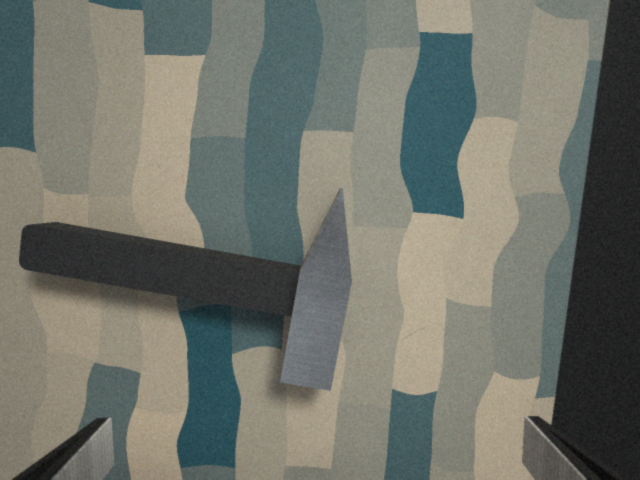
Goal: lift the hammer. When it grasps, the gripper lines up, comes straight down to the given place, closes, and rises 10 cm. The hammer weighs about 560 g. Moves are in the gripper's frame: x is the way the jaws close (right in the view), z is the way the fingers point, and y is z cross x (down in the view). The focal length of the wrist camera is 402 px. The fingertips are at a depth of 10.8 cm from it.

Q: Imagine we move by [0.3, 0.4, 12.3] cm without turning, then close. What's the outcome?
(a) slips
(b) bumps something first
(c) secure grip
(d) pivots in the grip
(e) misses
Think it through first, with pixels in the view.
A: Open fingertips: [227, 317] and [418, 316]
Their height above the table: 1.0 cm
Way in: clear.
The fingers overlap it by 1.8 cm from their tips.
Width at the pads: 3.1 cm
Once gripped, the pads press on it about 10° from head-on.
Weight: about 560 g
Center of mass: [306, 299], 1.0 cm horizontally from the middle of where it's gripped
The pads can hold that.
Answer: c

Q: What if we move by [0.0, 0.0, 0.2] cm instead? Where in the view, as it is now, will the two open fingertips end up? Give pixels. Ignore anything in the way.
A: [116, 437] and [519, 435]

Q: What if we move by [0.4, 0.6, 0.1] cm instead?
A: [128, 460] and [533, 458]

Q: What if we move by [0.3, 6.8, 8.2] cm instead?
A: [213, 469] and [437, 468]

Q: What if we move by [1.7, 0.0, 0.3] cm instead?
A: [182, 434] and [579, 432]

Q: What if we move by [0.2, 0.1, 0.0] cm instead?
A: [122, 445] and [531, 443]

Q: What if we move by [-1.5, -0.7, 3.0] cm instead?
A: [111, 368] and [434, 367]

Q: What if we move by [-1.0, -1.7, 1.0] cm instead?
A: [92, 363] and [474, 362]

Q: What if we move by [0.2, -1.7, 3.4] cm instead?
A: [165, 334] and [481, 333]
